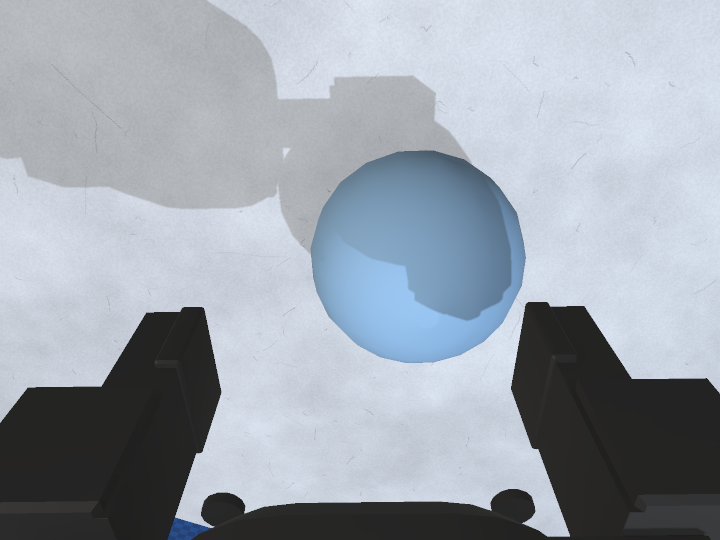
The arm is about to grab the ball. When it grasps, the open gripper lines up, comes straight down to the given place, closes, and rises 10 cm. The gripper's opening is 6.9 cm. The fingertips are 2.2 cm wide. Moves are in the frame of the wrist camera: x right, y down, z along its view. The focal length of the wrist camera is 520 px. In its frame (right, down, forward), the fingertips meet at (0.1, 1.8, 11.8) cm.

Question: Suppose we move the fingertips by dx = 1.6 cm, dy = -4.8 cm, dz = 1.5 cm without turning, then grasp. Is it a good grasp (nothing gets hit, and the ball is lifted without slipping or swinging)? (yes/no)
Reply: no

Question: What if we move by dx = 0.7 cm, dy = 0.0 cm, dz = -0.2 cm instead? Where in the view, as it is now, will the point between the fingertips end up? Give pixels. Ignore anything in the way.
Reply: (397, 349)

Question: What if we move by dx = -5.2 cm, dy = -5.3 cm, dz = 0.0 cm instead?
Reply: (136, 117)

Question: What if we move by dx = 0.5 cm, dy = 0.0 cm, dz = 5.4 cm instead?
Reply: (377, 324)

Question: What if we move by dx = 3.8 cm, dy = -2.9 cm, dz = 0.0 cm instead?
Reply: (531, 223)

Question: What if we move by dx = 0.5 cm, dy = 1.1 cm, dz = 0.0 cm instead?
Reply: (386, 399)

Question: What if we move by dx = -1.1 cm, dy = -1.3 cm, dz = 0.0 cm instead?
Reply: (316, 293)

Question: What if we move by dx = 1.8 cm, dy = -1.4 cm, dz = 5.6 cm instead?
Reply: (416, 281)

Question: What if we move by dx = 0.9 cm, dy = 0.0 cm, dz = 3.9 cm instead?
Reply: (395, 329)
